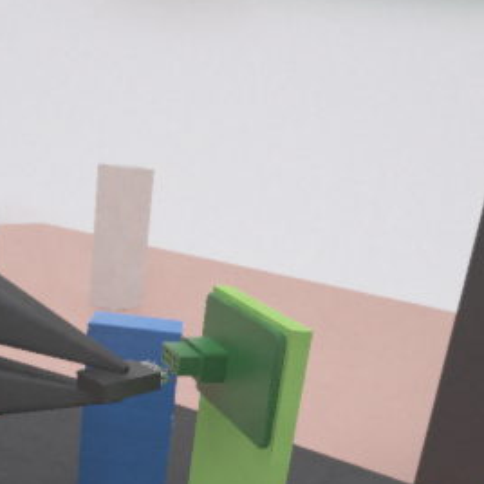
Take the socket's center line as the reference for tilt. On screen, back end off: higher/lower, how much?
Lower, 10°

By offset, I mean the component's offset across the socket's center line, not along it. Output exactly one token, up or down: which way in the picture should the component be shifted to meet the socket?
up

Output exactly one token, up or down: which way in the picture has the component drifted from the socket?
down

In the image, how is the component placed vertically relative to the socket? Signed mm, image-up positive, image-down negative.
-3.9 mm

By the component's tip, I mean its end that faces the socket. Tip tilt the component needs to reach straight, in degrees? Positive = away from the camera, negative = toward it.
-19°

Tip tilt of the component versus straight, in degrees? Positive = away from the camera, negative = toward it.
+19°

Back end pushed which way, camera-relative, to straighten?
Away from the camera.
